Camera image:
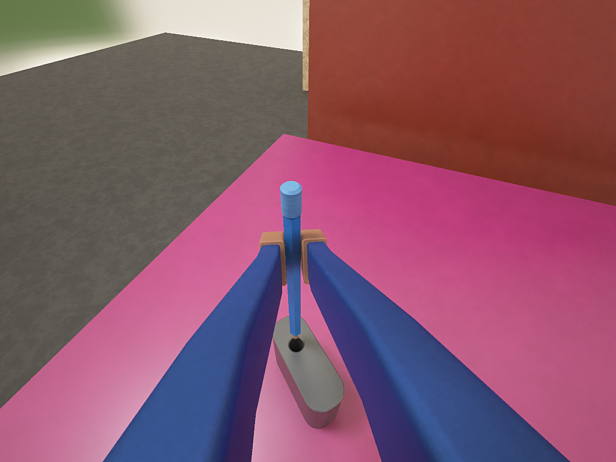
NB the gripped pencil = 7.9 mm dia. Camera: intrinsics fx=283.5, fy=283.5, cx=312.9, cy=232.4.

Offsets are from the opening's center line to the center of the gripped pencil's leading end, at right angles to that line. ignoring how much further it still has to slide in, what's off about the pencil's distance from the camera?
it's too far

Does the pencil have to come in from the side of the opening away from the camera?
Yes

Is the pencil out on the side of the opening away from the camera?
Yes
